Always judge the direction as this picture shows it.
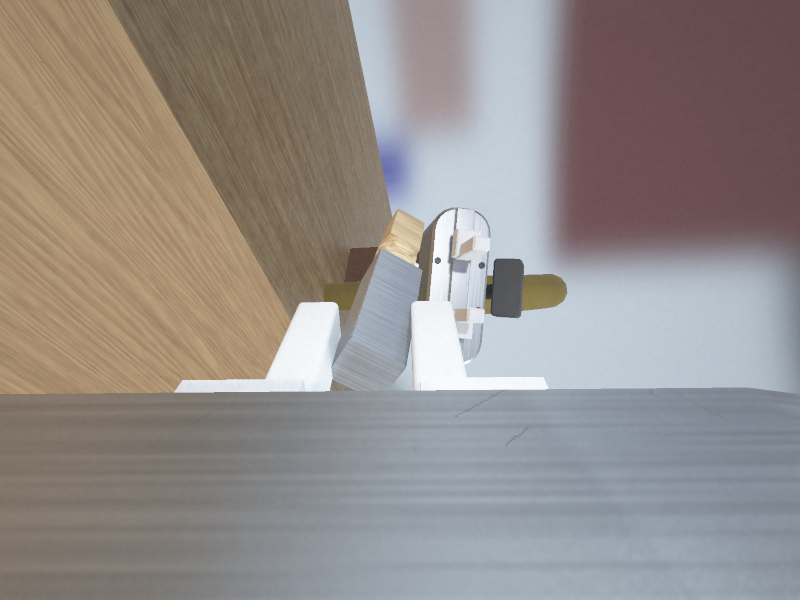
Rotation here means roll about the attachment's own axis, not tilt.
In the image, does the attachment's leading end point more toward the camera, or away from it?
Away

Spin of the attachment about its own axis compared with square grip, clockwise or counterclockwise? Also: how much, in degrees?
29° clockwise
